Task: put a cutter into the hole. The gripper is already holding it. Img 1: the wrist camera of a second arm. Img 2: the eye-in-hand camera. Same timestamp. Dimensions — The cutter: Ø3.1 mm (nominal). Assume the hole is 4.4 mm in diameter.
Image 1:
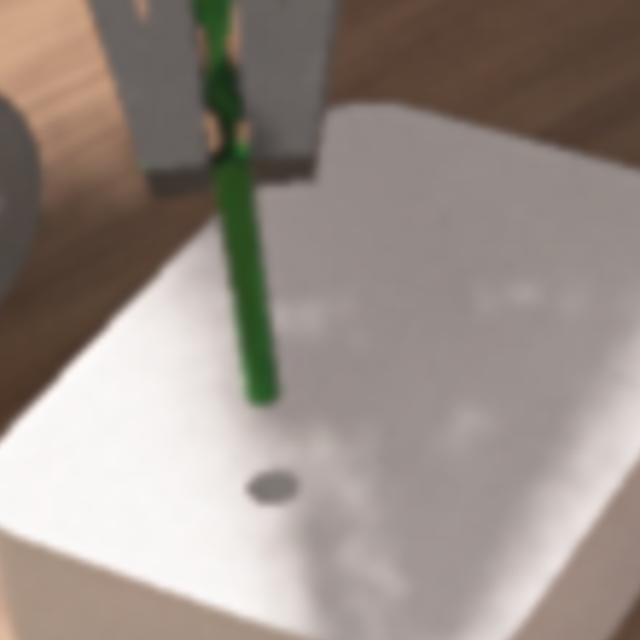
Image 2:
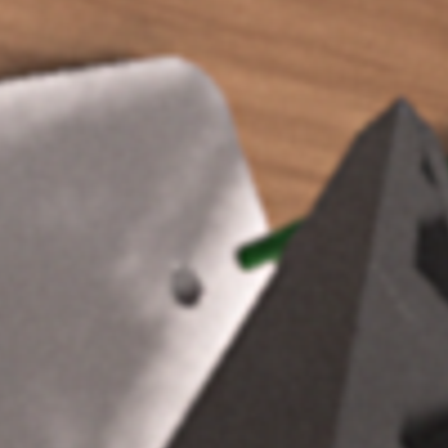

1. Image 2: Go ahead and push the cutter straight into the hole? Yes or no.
Yes. It's lined up and straight, so slide it straight in.
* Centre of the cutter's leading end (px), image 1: [262, 396]
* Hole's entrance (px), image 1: [272, 487]
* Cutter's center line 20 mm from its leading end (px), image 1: [235, 194]
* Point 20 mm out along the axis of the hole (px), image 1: [247, 295]
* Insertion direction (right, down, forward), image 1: [0.05, 0.78, 0.62]
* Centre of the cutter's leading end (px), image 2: [244, 259]
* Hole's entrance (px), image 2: [187, 286]
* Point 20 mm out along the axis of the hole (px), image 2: [305, 235]
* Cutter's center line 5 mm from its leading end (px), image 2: [274, 245]
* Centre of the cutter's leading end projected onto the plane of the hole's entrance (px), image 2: [187, 283]
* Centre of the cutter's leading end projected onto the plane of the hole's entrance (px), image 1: [274, 489]
